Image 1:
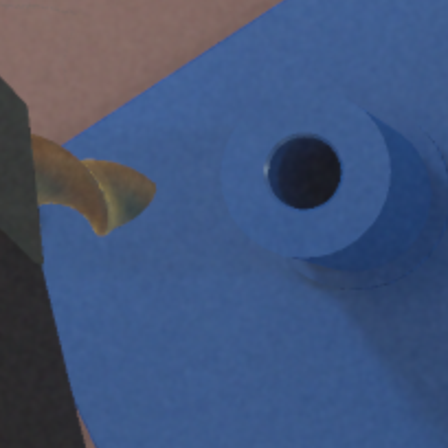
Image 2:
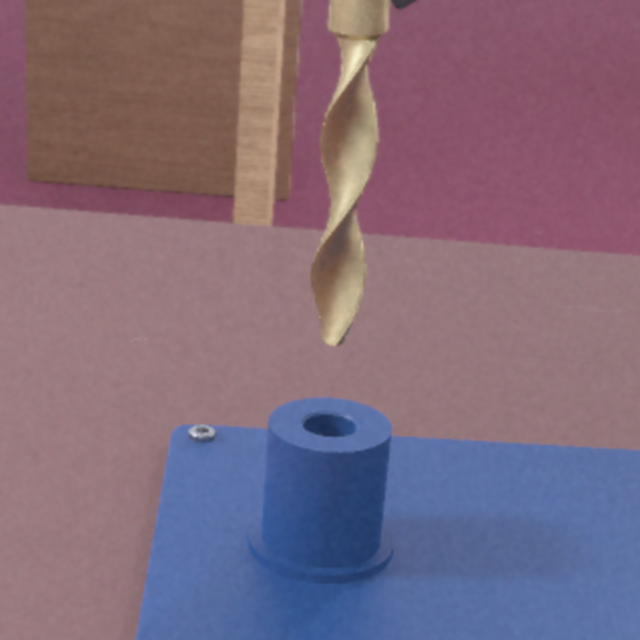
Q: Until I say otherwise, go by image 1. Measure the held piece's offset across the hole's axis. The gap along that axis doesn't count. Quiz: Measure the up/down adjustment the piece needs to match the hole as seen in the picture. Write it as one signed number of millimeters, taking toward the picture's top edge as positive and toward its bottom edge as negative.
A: +9.3 mm
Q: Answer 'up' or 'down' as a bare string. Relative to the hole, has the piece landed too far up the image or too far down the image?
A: down
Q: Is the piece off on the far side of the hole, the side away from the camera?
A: Yes
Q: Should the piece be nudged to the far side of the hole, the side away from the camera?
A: No
